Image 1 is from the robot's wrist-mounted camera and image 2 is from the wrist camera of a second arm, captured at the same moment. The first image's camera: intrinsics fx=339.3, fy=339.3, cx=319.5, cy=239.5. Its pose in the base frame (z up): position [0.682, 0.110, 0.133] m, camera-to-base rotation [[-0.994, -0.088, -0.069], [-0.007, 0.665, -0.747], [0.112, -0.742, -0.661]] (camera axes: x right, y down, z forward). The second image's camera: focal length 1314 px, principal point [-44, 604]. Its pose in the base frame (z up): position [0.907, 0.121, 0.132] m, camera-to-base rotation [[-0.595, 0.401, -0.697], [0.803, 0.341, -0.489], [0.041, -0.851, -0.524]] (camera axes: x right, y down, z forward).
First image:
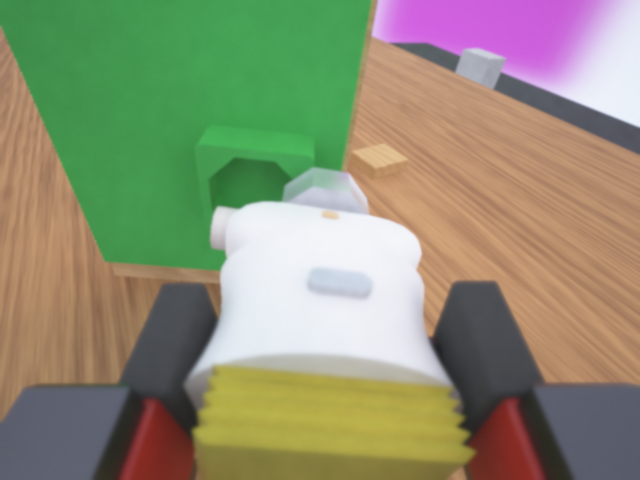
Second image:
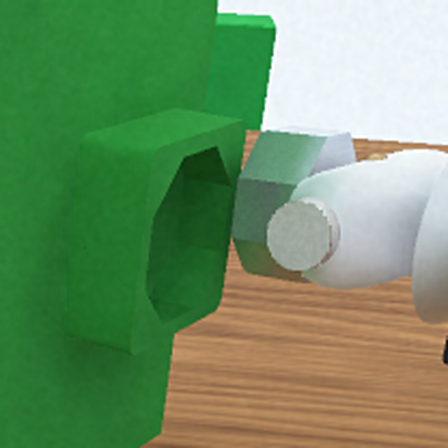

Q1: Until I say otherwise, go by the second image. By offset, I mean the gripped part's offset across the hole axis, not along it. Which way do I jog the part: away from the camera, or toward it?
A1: toward

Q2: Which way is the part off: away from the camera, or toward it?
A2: away

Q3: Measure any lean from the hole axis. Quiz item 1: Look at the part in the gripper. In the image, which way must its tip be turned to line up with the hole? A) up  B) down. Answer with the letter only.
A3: A

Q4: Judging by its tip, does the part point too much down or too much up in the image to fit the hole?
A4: down
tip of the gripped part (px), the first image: [323, 204]
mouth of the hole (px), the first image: [255, 199]
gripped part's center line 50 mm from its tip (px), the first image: [324, 339]
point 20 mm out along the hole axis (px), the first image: [244, 240]
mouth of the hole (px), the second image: [189, 236]
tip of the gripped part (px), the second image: [262, 199]
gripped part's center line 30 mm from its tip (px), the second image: [423, 222]
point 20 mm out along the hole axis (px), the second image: [295, 261]
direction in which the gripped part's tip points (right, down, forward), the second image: [-0.80, -0.29, 0.52]
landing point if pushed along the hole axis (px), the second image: [246, 195]
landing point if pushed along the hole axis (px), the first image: [323, 198]

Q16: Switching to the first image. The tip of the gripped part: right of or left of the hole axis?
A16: right

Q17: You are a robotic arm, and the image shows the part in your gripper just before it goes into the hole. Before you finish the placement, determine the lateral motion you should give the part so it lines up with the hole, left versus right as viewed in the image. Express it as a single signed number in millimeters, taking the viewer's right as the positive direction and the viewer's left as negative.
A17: -21 mm
